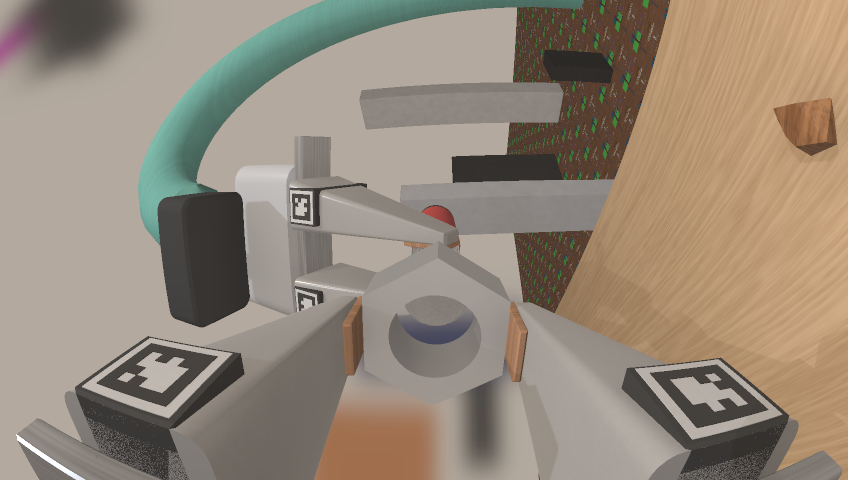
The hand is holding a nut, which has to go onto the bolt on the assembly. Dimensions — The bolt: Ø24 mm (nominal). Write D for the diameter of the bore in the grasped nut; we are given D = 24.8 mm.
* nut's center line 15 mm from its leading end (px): (435, 330)
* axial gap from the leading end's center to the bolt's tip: 12.0 mm
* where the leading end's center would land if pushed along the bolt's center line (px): (435, 296)
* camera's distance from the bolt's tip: 13.3 cm
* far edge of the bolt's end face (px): (435, 325)
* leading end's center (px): (435, 309)
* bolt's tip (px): (435, 296)

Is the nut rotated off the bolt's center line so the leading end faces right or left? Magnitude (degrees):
1 deg right
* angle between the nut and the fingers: 0 deg
